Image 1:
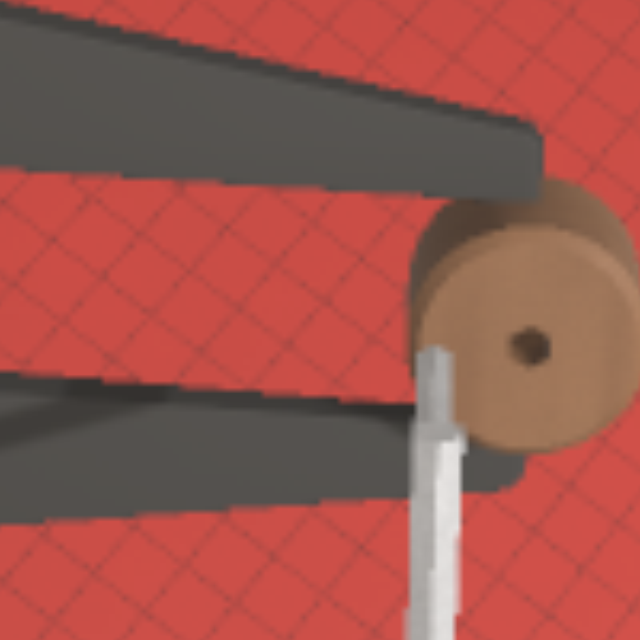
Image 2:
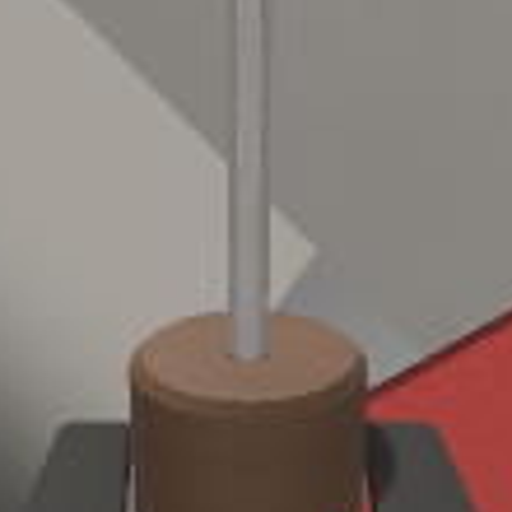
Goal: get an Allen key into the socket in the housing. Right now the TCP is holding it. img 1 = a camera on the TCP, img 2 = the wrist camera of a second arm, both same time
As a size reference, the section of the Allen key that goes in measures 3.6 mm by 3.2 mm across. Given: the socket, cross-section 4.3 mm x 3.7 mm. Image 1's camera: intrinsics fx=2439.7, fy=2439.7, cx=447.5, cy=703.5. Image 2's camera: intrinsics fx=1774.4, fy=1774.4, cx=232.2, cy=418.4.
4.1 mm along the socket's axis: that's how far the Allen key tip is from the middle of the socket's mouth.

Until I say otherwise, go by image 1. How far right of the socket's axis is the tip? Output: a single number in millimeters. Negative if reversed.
-8.9

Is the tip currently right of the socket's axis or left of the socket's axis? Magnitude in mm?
left, 8.9 mm

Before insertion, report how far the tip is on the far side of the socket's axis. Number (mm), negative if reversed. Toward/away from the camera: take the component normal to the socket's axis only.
-0.6

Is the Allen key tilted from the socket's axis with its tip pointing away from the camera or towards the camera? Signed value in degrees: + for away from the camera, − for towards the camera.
0

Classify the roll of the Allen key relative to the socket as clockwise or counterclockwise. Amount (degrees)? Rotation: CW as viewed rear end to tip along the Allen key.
Unclear from this view: probably between 29° clockwise and 9° counterclockwise. I'd look again from closer, or from another side.
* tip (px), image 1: (433, 361)
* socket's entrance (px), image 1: (529, 347)
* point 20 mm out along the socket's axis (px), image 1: (536, 437)
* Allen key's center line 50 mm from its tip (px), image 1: (429, 626)
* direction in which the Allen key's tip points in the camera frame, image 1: [0.00, -0.51, 0.86]
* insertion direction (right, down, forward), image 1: [0.00, -0.51, 0.86]
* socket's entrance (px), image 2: (247, 352)
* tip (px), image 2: (247, 353)
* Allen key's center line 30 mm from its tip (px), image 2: (249, 23)
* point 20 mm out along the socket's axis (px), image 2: (248, 152)
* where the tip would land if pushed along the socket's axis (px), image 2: (247, 394)
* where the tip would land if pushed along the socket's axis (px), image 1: (433, 344)
